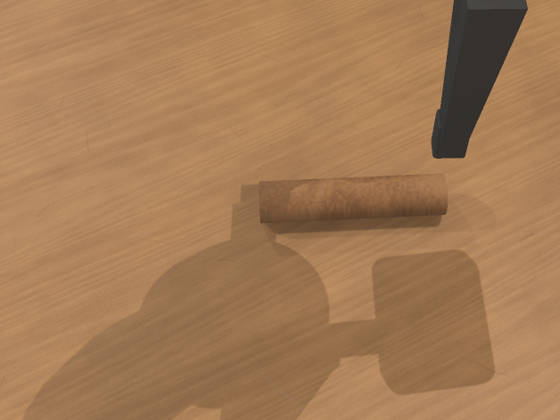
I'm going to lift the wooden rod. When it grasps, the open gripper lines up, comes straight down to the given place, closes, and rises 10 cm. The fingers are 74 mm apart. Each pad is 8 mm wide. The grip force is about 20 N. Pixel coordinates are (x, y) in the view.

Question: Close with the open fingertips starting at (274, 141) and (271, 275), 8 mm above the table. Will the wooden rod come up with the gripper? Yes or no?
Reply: Yes
